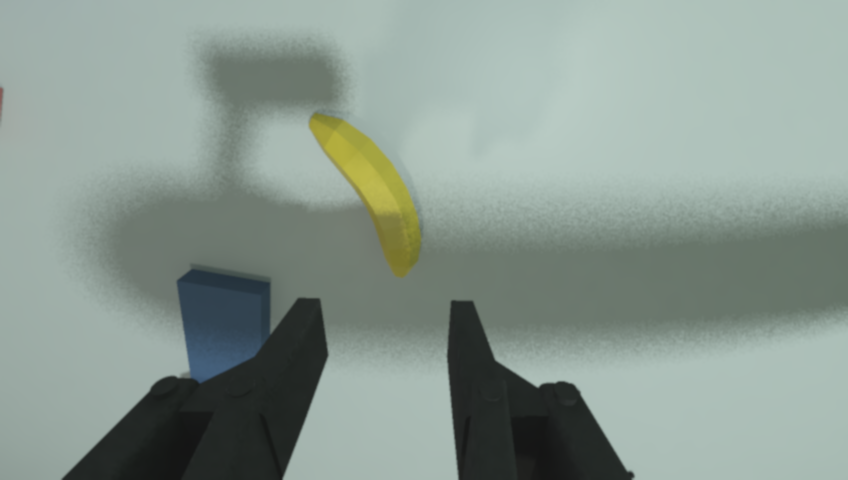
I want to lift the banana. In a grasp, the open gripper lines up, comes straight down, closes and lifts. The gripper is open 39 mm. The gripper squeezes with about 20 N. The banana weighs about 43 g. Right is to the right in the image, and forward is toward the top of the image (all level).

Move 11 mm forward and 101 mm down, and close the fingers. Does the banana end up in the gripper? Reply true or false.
false

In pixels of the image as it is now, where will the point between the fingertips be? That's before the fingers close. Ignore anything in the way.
(403, 197)

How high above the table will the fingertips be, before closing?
16 mm

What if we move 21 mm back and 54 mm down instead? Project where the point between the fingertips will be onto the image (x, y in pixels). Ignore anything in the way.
(400, 286)

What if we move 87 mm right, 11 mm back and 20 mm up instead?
(699, 409)

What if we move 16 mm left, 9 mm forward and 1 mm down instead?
(332, 305)
